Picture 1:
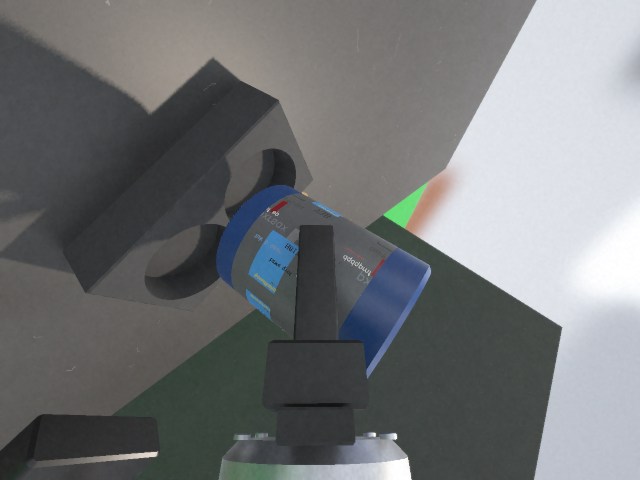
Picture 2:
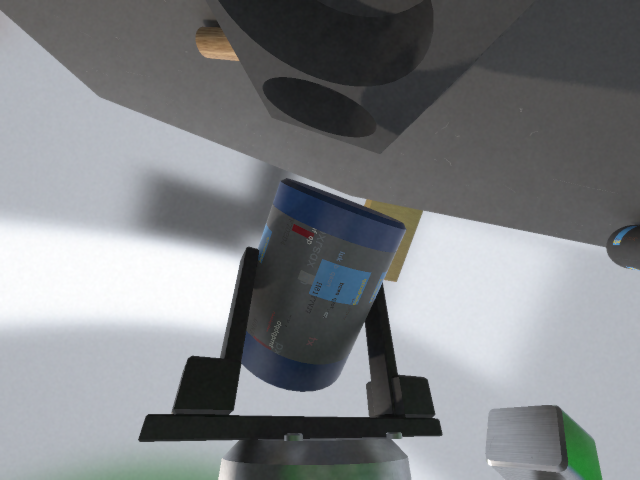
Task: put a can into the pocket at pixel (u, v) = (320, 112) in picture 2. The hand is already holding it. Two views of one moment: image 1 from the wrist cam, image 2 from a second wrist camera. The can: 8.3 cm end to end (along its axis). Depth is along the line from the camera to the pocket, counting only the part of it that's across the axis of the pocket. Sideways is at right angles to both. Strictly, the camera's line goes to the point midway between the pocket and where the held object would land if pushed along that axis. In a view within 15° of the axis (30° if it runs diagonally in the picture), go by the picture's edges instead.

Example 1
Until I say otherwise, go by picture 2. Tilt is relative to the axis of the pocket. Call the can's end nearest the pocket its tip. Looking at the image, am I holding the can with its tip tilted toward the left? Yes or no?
No
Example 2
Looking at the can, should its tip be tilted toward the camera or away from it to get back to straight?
away
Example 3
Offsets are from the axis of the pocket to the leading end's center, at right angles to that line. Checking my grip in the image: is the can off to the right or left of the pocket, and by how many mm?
Right, 25.4 mm
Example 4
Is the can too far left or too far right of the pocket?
right
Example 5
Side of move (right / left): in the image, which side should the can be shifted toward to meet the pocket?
Left
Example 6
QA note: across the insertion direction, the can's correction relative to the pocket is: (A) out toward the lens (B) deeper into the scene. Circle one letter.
B
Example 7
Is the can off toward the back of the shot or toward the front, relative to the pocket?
Toward the front
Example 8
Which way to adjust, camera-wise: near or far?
Far.
